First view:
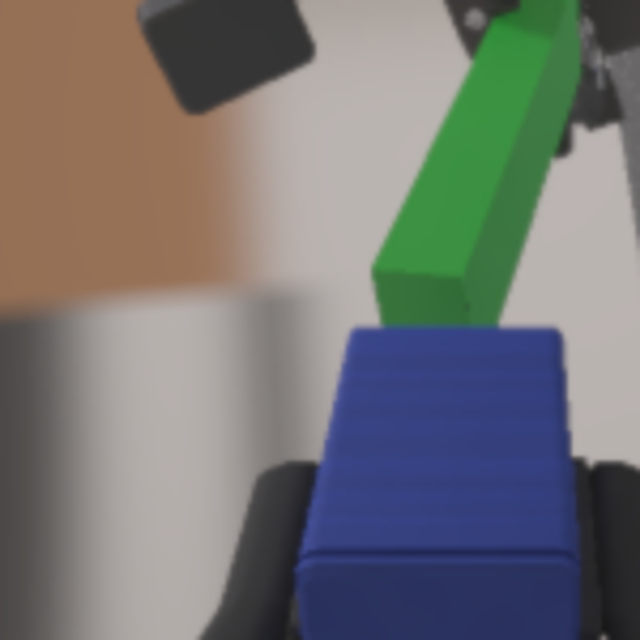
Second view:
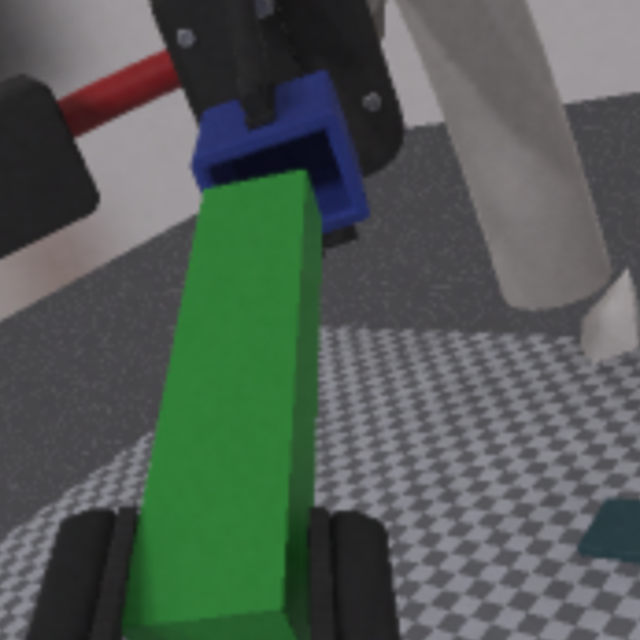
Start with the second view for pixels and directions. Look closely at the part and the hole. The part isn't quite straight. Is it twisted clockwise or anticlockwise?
clockwise
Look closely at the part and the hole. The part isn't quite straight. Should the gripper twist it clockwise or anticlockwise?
anticlockwise
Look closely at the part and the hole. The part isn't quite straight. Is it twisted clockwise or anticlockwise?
clockwise
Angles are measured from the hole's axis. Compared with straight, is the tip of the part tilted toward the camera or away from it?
The tip is tilted 14° toward the camera.
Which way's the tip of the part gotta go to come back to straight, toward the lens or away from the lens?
Away
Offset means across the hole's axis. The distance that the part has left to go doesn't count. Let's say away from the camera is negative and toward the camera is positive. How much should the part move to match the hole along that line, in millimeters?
-3.9 mm
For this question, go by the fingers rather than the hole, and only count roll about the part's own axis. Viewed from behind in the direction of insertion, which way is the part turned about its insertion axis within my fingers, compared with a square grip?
Anticlockwise
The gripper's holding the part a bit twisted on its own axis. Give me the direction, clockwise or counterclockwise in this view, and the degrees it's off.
Counterclockwise, 16°
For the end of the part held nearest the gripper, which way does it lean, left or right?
left
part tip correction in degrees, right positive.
-3
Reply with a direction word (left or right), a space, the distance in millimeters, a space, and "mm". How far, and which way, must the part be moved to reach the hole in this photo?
right 3.1 mm
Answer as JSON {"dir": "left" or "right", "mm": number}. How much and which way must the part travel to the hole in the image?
{"dir": "right", "mm": 3.1}
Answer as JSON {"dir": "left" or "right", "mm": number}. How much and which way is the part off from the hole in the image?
{"dir": "left", "mm": 3.1}
